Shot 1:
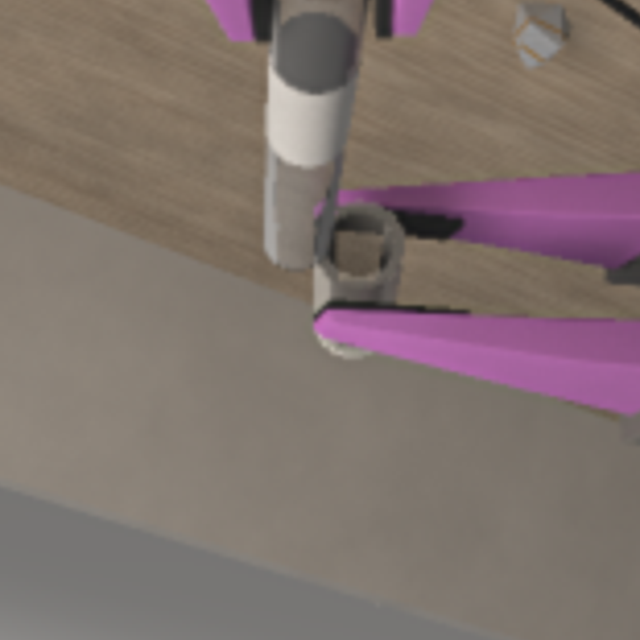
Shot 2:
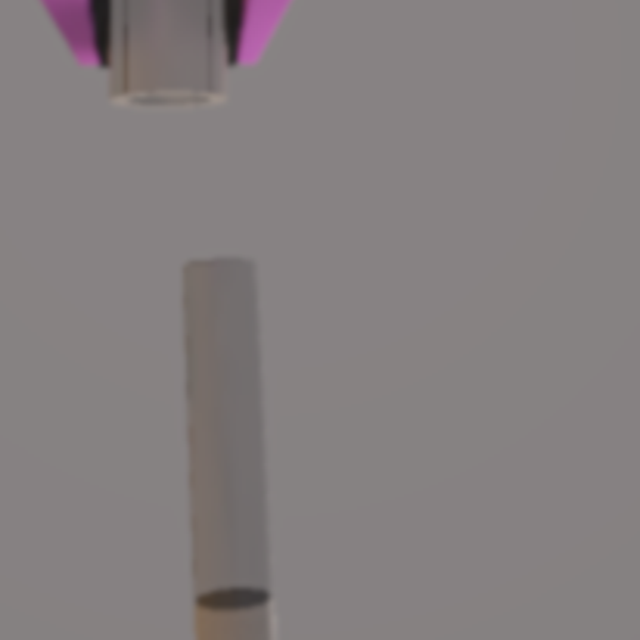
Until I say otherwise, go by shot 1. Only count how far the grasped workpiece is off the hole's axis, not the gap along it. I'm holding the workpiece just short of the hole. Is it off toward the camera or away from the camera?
It's off toward the camera.
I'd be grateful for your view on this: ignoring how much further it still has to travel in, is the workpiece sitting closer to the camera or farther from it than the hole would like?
closer
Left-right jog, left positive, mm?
-10.5 mm
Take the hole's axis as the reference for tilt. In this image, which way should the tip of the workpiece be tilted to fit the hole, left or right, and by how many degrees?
Right, 3 degrees
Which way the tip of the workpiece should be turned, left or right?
It should be turned to the right.
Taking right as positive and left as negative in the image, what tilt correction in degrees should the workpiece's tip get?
3°
